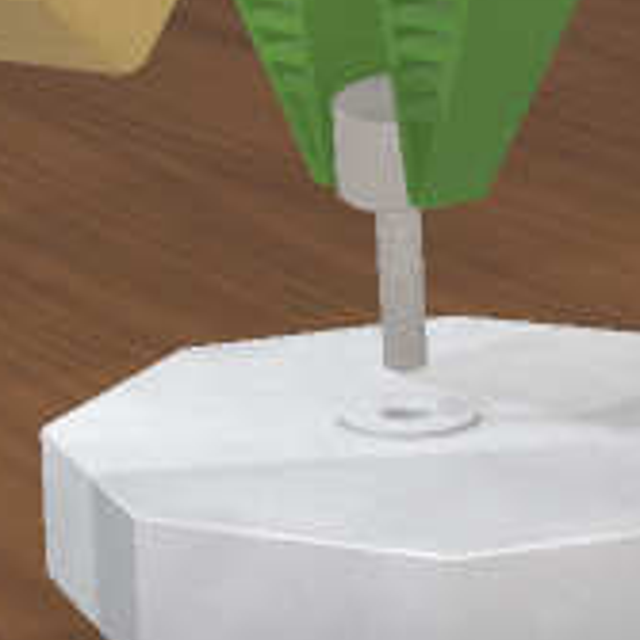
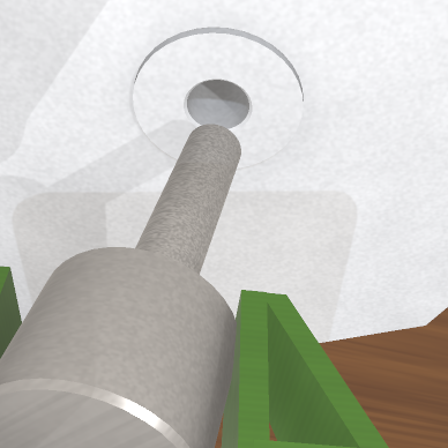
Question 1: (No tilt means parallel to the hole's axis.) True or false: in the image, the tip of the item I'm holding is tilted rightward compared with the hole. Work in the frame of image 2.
True
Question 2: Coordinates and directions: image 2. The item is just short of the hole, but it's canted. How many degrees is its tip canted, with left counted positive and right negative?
-9°
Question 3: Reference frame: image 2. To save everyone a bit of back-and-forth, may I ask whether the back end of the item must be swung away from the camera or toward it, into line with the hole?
Away
